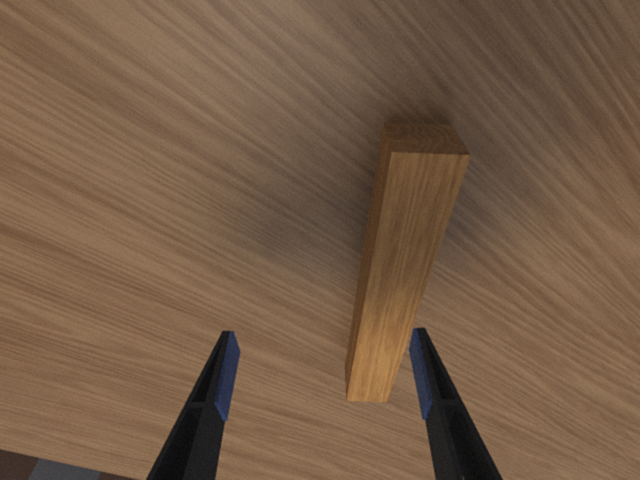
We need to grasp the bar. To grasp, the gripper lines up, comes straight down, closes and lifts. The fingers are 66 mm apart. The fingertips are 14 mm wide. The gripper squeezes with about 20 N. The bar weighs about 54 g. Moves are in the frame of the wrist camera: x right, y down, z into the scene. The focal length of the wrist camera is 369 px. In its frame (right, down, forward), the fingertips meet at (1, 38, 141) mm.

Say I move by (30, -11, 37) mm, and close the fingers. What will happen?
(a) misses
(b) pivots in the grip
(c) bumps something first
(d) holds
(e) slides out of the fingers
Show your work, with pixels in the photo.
Open fingertips: (317, 297) and (454, 295)
Their height above the table: 10 mm
Way in: clear.
The fingers overlap it by 12 mm from their tips.
Width at the pads: 25 mm
Once gripped, the pads press on it about 5° from head-on.
Weight: about 54 g
Center of mass: (385, 298), 1 mm horizontally from the middle of where it's gripped
The pads can hold that.
Answer: d
